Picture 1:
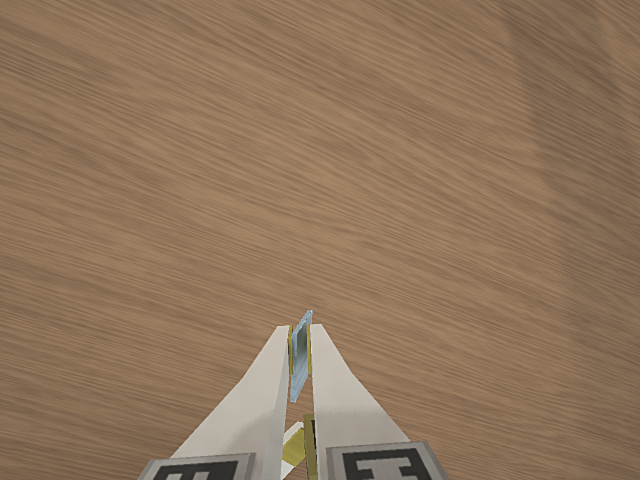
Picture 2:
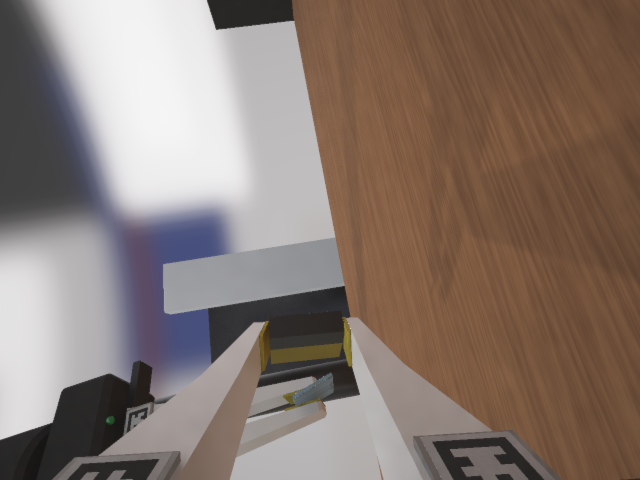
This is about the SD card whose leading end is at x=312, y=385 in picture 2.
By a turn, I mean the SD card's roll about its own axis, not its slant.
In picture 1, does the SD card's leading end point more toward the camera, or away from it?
Away

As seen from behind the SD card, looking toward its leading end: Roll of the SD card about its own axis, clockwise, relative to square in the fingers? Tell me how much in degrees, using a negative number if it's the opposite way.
16.6

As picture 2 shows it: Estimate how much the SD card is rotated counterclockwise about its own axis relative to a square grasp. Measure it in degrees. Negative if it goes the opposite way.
16.6

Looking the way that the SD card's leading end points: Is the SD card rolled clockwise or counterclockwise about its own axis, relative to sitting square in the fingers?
Clockwise

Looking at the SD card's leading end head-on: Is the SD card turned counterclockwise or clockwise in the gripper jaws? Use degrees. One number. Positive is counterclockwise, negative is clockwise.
16.6
